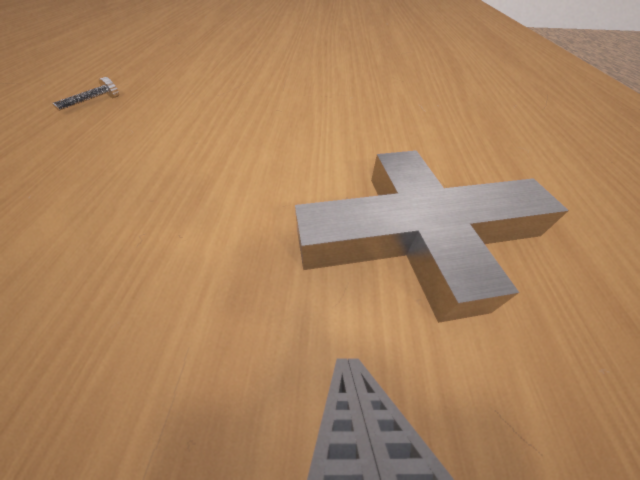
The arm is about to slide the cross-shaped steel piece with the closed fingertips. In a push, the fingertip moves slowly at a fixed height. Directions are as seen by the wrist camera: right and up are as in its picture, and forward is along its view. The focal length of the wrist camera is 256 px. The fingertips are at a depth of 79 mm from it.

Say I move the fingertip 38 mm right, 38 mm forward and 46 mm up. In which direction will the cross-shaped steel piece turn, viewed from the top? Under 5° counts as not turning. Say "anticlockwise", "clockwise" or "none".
none

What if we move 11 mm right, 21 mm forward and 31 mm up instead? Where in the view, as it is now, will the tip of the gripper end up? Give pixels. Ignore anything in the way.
(368, 260)
